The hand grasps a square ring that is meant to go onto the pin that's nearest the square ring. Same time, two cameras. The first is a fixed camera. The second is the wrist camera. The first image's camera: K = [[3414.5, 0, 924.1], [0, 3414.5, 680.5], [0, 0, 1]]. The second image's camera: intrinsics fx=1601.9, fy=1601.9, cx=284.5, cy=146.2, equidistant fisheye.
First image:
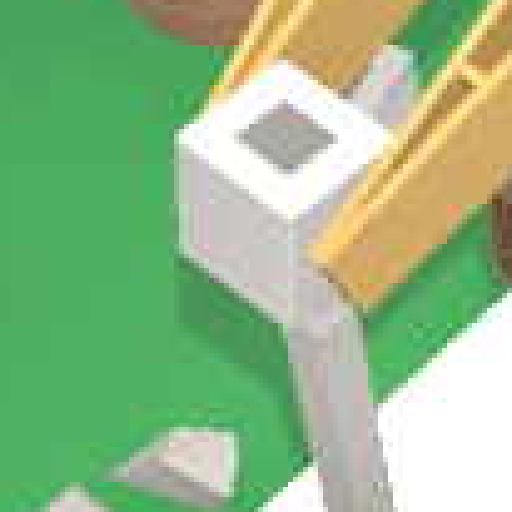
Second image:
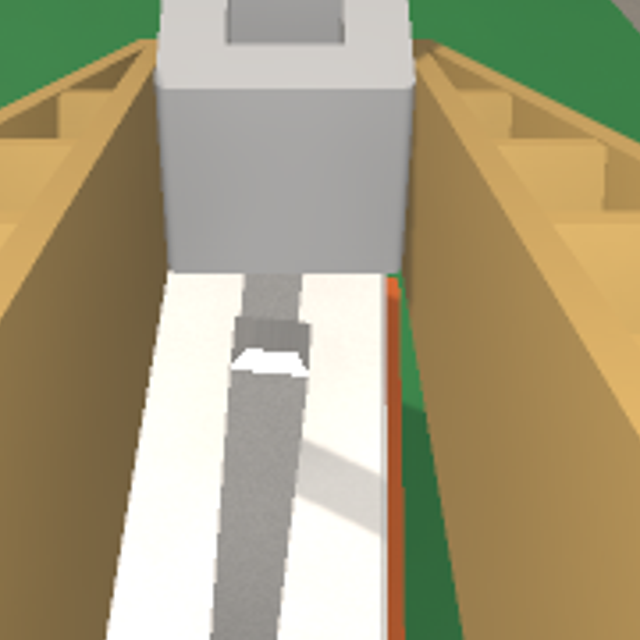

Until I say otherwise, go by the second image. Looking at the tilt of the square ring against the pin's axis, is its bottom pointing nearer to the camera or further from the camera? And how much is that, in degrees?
8° further

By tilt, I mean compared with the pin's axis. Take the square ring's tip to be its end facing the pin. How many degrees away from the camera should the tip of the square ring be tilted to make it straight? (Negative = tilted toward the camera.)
-8°

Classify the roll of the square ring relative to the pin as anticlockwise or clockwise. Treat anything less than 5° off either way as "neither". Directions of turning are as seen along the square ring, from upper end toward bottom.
neither

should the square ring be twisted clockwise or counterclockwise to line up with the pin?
clockwise

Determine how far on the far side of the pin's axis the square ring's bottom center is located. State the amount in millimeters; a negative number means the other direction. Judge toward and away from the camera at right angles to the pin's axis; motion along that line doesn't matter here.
3.0

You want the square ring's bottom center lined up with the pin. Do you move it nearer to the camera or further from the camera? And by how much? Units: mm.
3.0 mm nearer

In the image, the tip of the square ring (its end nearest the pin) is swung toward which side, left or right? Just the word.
right
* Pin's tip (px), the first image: x=315, y=302
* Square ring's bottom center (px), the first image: x=285, y=250
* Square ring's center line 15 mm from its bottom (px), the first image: x=286, y=169
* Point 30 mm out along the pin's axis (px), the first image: x=283, y=153
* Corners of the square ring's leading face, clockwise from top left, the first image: x=175, y=250, x=280, y=170, x=393, y=250, x=289, y=332
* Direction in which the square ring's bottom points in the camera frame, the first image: [-0.16, 0.57, 0.81]
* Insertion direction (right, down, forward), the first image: [-0.02, 0.52, 0.85]
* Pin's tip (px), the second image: x=272, y=335
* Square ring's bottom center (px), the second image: x=285, y=194
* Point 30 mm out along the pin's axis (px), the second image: x=299, y=55
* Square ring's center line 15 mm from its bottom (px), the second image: x=285, y=62
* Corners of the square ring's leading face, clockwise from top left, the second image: x=178, y=120, x=391, y=120, x=402, y=276, x=167, y=276
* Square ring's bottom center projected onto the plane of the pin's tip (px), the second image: x=273, y=314
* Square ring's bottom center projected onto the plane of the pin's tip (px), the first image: x=299, y=316

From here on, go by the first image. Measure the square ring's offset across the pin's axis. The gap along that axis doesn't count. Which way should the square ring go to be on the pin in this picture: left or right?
right

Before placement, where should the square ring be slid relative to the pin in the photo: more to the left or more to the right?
It should be slid more to the right.
